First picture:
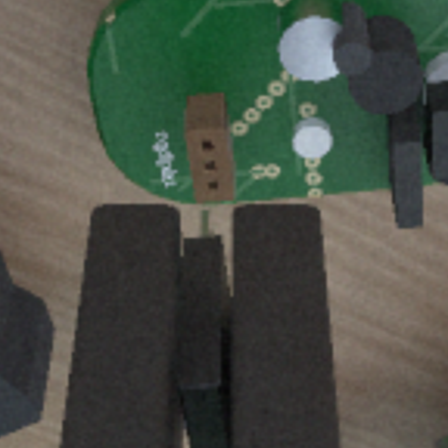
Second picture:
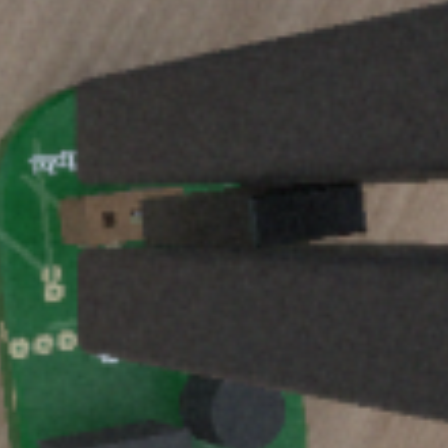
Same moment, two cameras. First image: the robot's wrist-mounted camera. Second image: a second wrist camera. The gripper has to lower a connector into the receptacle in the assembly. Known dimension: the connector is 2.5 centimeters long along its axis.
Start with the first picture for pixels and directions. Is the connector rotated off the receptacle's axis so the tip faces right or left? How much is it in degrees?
0°

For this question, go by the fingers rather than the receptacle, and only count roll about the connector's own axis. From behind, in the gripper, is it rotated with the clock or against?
against

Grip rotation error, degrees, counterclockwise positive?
+6°

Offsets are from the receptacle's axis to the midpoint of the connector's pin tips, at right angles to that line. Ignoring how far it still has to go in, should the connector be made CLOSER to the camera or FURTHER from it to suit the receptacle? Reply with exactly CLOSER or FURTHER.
CLOSER

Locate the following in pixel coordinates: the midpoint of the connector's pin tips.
x=209, y=233

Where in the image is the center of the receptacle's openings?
x=210, y=166

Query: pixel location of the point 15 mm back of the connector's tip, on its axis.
x=207, y=337

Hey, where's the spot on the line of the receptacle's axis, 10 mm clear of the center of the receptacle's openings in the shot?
x=208, y=225

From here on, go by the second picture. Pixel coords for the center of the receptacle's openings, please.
x=137, y=215

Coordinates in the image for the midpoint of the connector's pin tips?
x=164, y=215

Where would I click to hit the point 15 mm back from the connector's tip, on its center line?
x=243, y=215

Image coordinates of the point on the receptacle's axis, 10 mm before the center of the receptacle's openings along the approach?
x=184, y=215

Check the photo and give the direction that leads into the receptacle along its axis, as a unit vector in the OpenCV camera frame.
[-0.41, 0.00, 0.91]

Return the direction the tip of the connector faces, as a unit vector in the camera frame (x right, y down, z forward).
[-0.40, 0.00, 0.92]

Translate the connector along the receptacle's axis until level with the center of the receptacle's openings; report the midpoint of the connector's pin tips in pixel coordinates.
x=121, y=216

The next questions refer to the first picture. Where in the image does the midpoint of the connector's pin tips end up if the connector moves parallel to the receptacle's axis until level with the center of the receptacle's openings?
x=210, y=178
